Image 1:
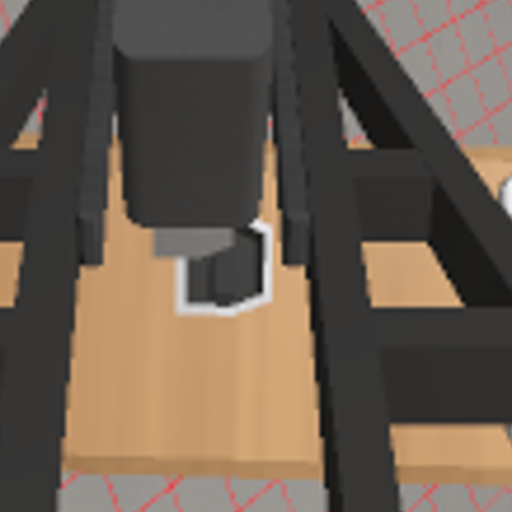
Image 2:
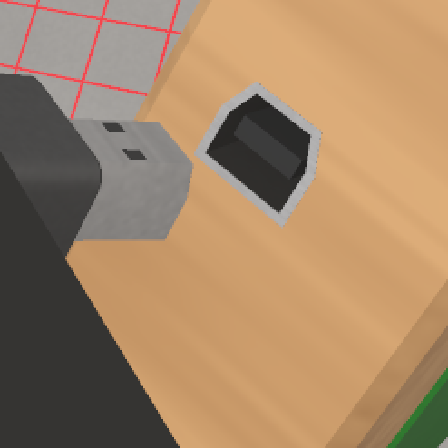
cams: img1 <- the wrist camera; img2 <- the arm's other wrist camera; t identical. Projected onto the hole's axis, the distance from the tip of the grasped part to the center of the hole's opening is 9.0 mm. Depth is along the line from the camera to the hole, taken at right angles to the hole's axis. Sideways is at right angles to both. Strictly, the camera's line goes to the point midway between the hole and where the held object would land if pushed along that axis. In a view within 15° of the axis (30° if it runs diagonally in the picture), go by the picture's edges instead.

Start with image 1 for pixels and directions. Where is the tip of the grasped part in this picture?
(192,219)
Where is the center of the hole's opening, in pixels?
(224,262)
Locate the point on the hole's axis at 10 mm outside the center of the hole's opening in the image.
(229,255)
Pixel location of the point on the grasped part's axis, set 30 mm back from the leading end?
(192,48)
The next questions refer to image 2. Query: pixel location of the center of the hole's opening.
(262,148)
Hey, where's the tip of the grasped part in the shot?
(160,176)
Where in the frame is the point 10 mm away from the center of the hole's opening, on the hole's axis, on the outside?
(201,171)
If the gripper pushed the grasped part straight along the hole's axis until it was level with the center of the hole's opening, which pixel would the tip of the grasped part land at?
(216,156)
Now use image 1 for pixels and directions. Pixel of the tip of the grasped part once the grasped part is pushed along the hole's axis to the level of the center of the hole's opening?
(190,227)
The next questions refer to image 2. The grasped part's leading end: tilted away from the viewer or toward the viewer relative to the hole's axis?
Toward
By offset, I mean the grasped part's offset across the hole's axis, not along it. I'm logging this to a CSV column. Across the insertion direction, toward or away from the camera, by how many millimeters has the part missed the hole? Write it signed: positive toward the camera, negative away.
-4.7
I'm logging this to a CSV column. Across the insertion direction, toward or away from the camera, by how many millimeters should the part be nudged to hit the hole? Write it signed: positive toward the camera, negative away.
4.7
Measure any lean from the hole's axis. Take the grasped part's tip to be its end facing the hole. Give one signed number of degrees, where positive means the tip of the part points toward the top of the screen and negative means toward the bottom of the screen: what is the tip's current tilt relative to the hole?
-16.1
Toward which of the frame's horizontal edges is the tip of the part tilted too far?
Toward the bottom edge
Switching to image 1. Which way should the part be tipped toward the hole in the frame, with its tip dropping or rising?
rising
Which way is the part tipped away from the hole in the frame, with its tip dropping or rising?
dropping
